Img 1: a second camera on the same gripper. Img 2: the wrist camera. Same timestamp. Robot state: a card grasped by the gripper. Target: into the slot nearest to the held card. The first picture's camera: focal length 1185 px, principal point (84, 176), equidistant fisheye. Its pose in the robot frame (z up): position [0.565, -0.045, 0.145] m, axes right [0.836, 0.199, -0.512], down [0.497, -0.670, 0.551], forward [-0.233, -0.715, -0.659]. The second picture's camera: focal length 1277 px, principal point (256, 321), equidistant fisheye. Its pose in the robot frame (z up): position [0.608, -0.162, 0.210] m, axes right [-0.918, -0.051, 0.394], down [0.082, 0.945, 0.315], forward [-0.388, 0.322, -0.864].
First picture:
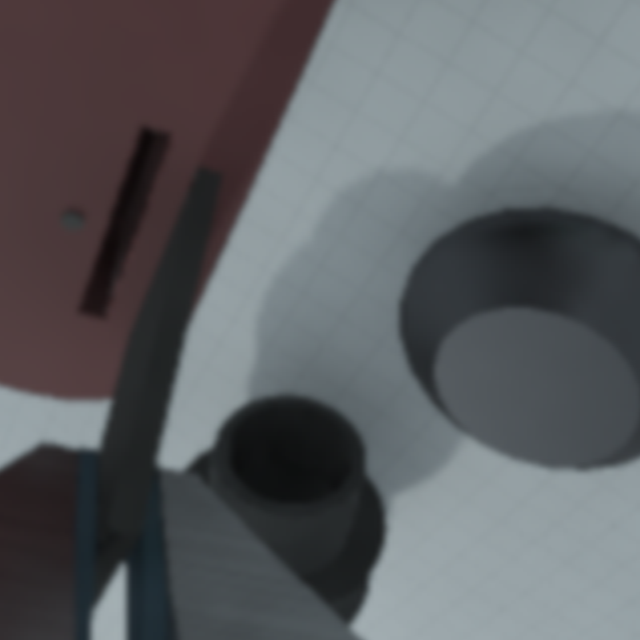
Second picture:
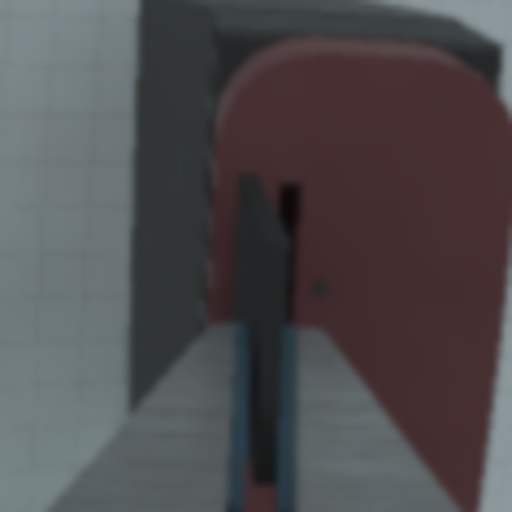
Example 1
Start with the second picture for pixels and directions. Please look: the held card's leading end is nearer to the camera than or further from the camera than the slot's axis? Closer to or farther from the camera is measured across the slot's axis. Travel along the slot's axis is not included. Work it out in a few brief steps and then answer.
The second picture: leading end at (243, 275), slot at (284, 286)
The first picture: leading end at (172, 260), slot at (121, 232)
Let g be the gap along the axis, d the offset away from the second picture's camera, and s the offset to the right in the second picture
s ≈ -4.5 mm
In the second picture it looks -2.1 mm out along the axis: 0.3 g + 0.95 d + 0.05 s = -2.1
In the first picture it looks 1.5 mm out along the axis: 0.74 g - 0.67 d + 0.06 s = 1.5
Solving: g = 0.5 mm, d = -2.1 mm
Answer: Nearer
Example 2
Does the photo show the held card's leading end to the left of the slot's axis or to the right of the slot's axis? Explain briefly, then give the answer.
Leading end at (243, 275), slot at (284, 286)
Gap along the axis ≈ 0.5 mm
Pushed straight in, it lands at (243, 274)
Its miss has a component of 38.5 px to the left
Scale that way ≈ 8.58 px/mm
Offset = 38.5 / 8.58 = 4.5 mm
Answer: Left
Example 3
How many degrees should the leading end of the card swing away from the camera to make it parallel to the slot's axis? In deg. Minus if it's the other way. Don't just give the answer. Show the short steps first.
If it were straight, the card would be seen about 17° from end-on
It's seen about 16° from end-on
Its rear end leans 17 - 16 = 1° nearer to the camera, so its leading end points further from the camera
Answer: -1
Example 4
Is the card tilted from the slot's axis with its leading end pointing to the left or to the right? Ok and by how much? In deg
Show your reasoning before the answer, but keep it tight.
Leading end at (243, 275)
30 mm back along its center line: (269, 361)
If it were straight, that would be at (251, 368)
The difference has a component of 19.1 px to the right
At about 10.68 px/mm, that's 19.1 / 10.68 = 1.8 mm
Its rear end leans asin(1.8 / 30) = 3° that way, so its leading end points to the left
Answer: Left, 3°
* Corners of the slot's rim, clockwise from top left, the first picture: (141, 127), (172, 135), (105, 319), (79, 312)
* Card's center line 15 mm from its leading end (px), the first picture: (135, 404)
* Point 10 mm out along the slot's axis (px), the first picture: (102, 324)
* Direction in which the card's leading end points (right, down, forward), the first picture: [0.23, -0.70, 0.68]
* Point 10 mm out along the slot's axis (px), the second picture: (288, 313)
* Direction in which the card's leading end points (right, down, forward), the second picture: [-0.09, -0.30, 0.95]
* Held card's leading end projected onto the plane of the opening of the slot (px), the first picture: (172, 256)
